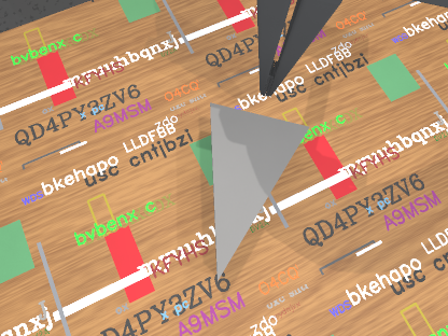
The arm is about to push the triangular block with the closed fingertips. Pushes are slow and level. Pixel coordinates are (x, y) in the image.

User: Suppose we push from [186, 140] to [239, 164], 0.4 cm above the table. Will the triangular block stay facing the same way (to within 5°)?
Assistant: No.
